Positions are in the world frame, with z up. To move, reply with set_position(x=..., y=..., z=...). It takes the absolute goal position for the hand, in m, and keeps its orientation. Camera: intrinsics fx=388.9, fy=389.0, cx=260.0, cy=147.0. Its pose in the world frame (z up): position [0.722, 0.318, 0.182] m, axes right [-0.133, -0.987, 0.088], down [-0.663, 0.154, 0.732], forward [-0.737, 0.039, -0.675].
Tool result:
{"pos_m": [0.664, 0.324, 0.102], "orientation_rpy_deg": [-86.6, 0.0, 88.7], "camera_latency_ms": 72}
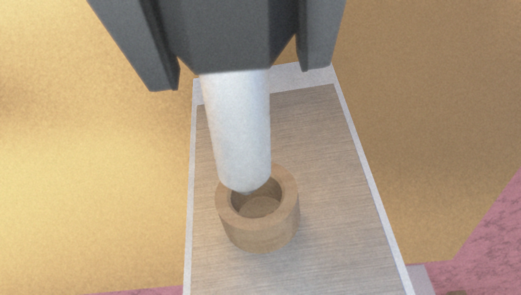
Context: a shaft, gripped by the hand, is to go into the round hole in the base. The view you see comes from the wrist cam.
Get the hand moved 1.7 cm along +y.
set_position(x=0.664, y=0.341, z=0.102)
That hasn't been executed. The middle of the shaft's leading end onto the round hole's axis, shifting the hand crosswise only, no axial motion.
set_position(x=0.664, y=0.321, z=0.104)
